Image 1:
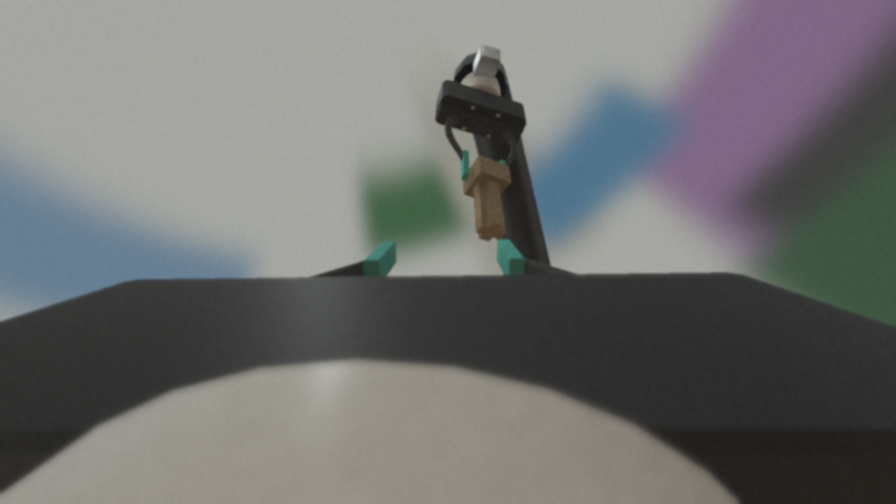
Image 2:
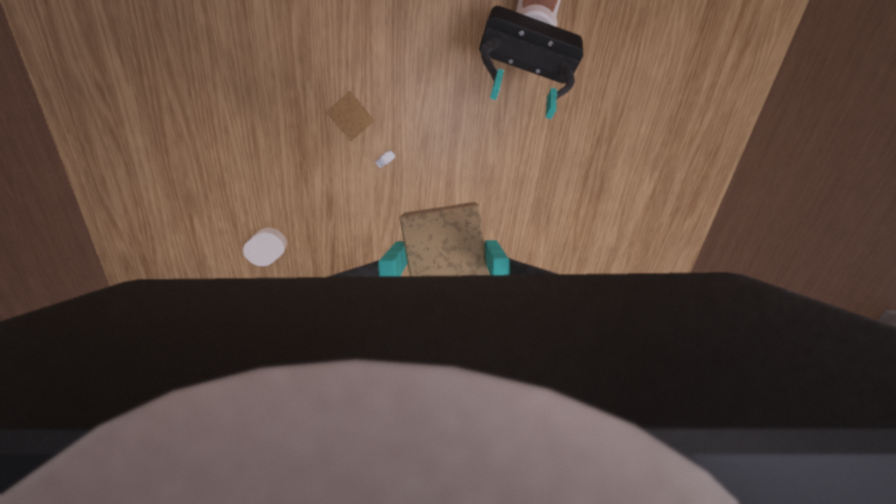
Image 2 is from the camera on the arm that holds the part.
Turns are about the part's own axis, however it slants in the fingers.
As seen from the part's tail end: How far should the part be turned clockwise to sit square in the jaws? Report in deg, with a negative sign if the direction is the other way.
7.5

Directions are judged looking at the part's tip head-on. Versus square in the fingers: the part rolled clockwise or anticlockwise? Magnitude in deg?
7.5 degrees clockwise
